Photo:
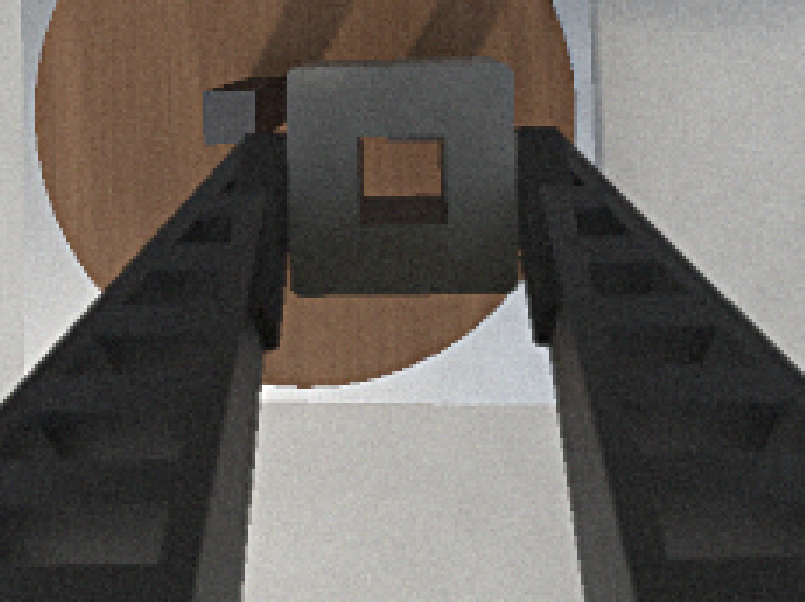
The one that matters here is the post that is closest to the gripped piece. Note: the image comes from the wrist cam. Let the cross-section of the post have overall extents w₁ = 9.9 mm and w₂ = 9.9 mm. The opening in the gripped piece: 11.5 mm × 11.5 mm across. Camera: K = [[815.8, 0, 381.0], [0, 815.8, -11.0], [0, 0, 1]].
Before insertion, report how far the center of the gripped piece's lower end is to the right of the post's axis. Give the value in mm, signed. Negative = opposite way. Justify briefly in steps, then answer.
Leading end at x=401, y=156, post at x=413, y=115
Gap along the axis ≈ 28.3 mm
Pushed straight on, it lands at x=409, y=130
Its miss has a component of 3.7 px to the left
Scale that way ≈ 5.41 px/mm
Offset = 3.7 / 5.41 = 0.7 mm
Answer: -0.7
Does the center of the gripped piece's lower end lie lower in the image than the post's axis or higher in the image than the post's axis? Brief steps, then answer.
Leading end at x=401, y=156, post at x=413, y=115
Gap along the axis ≈ 28.3 mm
Pushed straight on, it lands at x=409, y=130
Its miss has a component of 14.9 px toward the bottom of the picture
Scale that way ≈ 5.43 px/mm
Offset = 14.9 / 5.43 = 2.7 mm
Answer: lower
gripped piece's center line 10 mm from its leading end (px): x=401, y=169
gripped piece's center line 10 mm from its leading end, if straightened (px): x=397, y=169
